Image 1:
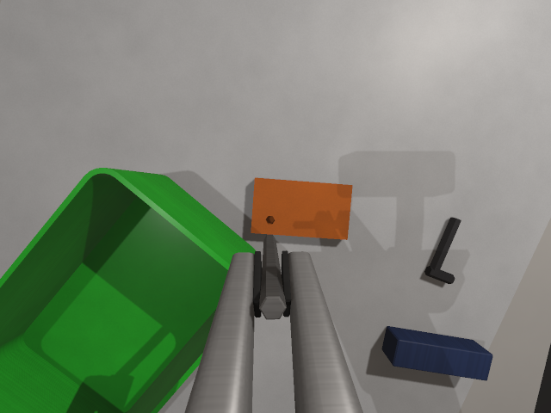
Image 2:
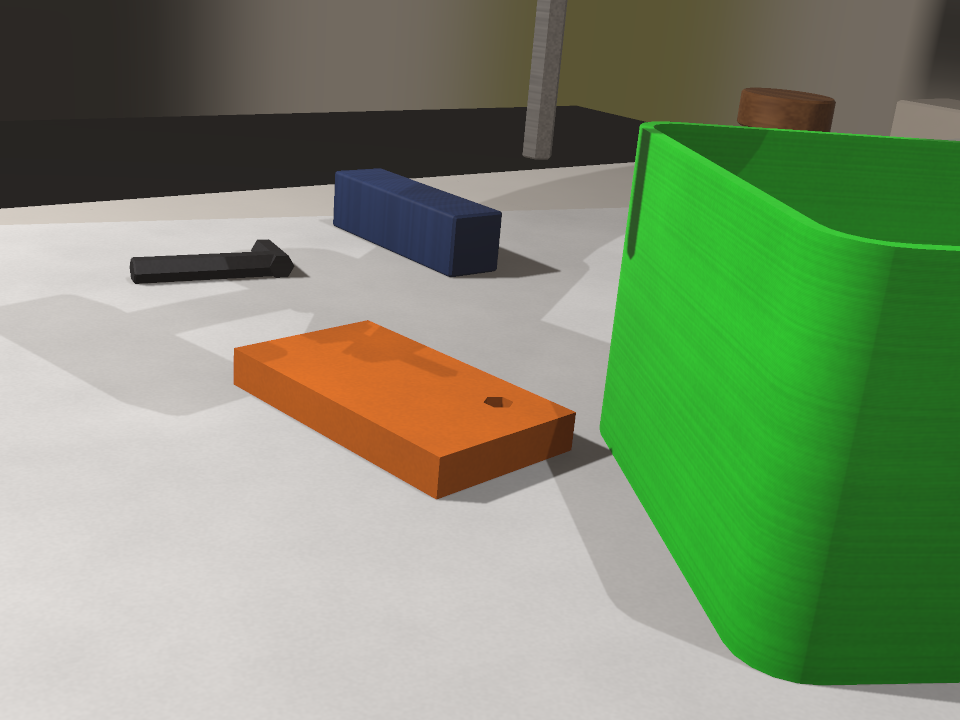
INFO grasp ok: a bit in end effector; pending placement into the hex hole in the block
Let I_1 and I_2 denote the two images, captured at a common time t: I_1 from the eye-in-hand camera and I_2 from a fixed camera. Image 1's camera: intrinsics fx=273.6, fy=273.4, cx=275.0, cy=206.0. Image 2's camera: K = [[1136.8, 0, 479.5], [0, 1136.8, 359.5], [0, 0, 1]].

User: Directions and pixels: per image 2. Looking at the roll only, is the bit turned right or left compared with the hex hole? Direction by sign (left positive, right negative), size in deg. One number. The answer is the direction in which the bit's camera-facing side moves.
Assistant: -5
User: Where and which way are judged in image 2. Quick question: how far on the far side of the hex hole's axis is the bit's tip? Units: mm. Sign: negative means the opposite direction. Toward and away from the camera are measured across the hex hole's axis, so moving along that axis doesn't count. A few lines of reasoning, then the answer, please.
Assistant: Tip at (536, 157), hex hole at (498, 402)
Gap along the axis ≈ 49.0 mm
Pushed straight in, it lands at (511, 398)
Its miss has a component of 5.0 px away from the camera
Scale that way ≈ 1.87 px/mm
Offset = 5.0 / 1.87 = 2.7 mm
Answer: 2.7
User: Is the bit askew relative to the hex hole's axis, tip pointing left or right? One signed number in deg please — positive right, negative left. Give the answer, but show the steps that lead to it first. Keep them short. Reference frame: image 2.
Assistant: Tip at (536, 157)
20 mm back along its center line: (547, 47)
If it were straight, that would be at (548, 47)
The difference has a component of 0.4 px left
At about 5.52 px/mm, that's 0.4 / 5.52 = 0.1 mm
Its rear end leans asin(0.1 / 20) = 0° that way
Answer: 0
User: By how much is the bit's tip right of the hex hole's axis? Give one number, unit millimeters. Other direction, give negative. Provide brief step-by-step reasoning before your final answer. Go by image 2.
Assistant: Tip at (536, 157), hex hole at (498, 402)
Gap along the axis ≈ 49.0 mm
Pushed straight in, it lands at (511, 398)
Its miss has a component of 12.8 px right
Scale that way ≈ 4.97 px/mm
Offset = 12.8 / 4.97 = 2.6 mm
Answer: 2.6
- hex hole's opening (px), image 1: (270, 220)
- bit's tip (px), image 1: (269, 239)
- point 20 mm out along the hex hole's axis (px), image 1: (270, 224)
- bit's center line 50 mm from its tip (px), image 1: (271, 271)
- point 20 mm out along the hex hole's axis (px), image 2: (507, 307)
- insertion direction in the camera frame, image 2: [-0.09, 0.93, 0.35]
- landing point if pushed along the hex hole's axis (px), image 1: (269, 225)
